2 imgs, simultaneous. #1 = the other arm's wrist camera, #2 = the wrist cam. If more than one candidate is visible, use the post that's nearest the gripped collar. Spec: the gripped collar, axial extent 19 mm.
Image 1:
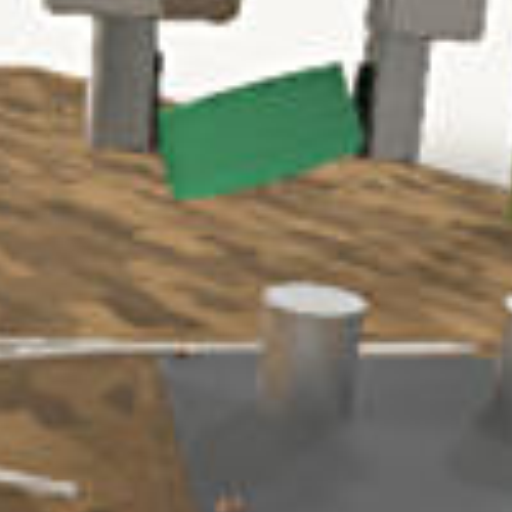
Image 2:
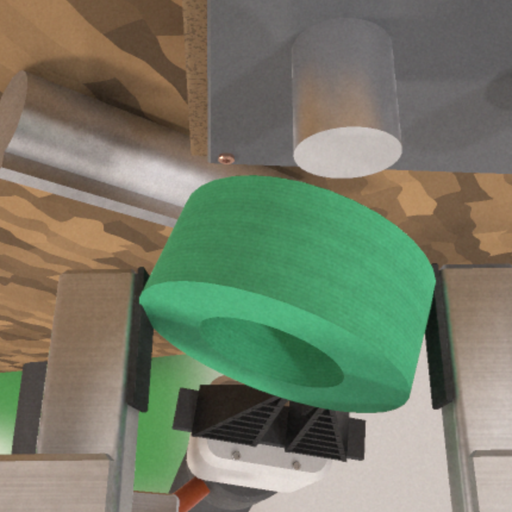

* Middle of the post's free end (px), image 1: (315, 298)
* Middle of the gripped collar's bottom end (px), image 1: (268, 169)
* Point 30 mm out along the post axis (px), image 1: (328, 168)
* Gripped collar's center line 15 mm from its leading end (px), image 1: (250, 106)
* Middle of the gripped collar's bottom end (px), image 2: (305, 255)
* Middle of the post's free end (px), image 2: (347, 154)
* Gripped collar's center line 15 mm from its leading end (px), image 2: (277, 331)
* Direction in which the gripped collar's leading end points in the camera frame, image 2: [0.32, -0.80, 0.50]
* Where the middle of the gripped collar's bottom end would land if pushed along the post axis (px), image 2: (301, 123)
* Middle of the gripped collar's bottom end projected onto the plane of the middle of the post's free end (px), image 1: (257, 282)

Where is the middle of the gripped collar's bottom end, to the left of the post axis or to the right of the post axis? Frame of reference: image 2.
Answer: Left

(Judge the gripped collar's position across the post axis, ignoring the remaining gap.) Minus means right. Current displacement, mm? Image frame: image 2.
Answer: 8.9 mm

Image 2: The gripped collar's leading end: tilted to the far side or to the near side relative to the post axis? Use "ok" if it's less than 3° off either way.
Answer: Far side

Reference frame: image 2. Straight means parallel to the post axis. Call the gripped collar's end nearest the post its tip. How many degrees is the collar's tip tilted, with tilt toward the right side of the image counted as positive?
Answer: 18.6°

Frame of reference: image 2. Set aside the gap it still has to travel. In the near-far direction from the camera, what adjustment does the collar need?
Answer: Move it farther from the camera.

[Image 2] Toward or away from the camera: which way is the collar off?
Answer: Toward the camera
